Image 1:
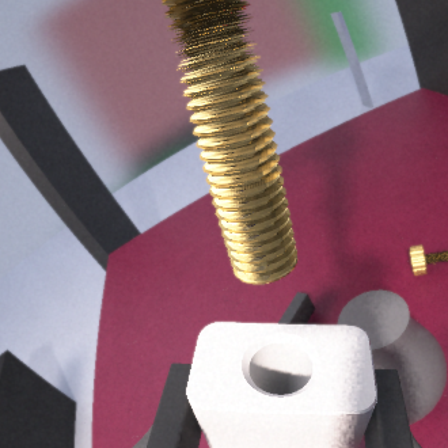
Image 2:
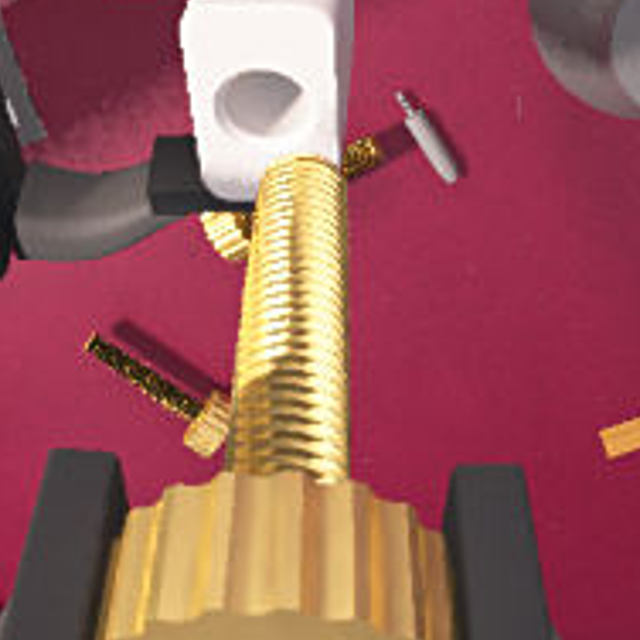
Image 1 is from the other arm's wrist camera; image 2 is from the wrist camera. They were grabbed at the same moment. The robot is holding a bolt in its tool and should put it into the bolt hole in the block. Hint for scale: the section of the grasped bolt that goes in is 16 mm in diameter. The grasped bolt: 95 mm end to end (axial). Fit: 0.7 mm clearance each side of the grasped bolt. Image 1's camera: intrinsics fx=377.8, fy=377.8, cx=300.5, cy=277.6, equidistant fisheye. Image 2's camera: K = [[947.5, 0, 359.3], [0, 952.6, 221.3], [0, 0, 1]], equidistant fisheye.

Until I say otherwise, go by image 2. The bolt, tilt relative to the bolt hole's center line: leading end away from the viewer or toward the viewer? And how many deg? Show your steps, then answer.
If it were straight, the bolt would be seen about 44° from end-on
It's seen about 33° from end-on
Its back end leans 44 - 33 = 11° toward the viewer, so its leading end points away from the viewer
Final answer: 11 deg away

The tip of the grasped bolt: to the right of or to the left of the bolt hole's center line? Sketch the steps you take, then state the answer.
Leading end at (303, 187), bolt hole at (265, 111)
Gap along the axis ≈ 25.6 mm
Pushed straight in, it lands at (315, 97)
Its miss has a component of 47.3 px to the right
Scale that way ≈ 5.08 px/mm
Offset = 47.3 / 5.08 = 9.3 mm
Final answer: Right

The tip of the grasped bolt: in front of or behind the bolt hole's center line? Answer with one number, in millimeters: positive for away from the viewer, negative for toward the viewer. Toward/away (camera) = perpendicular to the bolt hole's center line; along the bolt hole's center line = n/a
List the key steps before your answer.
Image 2: leading end at (303, 187), bolt hole at (265, 111)
Image 1: leading end at (266, 265), bolt hole at (280, 363)
Let g be the gap along the axis, d the offset away from image 2's camera, and s the offset to the right in image 2
s ≈ 9.3 mm
In image 2 it looks 11.8 mm out along the axis: 0.64 g + 0.77 d - 0.03 s = 11.8
In image 1 it looks -3.0 mm across the axis (right is positive): 0.97 d + 0.25 s = -3.0
Solving: g = 25.5 mm, d = -5.5 mm
Final answer: -5.5

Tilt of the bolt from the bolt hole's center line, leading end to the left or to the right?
Left

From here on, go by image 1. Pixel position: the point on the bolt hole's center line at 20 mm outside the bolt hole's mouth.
(279, 312)

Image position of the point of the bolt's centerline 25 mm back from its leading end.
(242, 167)

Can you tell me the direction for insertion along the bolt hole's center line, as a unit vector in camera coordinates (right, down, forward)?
[-0.03, 0.74, 0.67]

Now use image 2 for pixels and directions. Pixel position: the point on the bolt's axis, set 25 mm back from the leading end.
(297, 277)

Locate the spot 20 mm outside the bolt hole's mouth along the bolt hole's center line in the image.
(251, 179)

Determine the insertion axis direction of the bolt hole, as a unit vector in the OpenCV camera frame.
[0.05, -0.71, 0.70]

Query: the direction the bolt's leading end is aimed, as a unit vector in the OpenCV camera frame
[-0.01, -0.58, 0.82]

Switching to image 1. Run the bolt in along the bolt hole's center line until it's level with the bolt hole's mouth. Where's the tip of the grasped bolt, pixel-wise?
(269, 334)

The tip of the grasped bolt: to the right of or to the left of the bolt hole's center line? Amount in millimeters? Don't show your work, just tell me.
2.7 mm left

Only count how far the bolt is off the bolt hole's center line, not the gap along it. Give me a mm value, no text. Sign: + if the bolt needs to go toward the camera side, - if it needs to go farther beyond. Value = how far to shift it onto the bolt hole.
10.4
